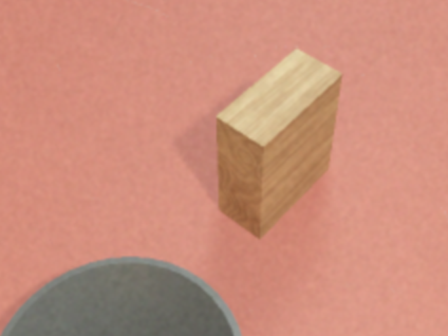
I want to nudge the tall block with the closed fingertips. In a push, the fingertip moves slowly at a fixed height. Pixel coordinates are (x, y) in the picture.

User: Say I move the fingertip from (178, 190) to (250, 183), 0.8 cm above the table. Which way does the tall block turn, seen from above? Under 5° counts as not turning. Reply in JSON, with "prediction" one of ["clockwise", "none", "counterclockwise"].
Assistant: {"prediction": "counterclockwise"}
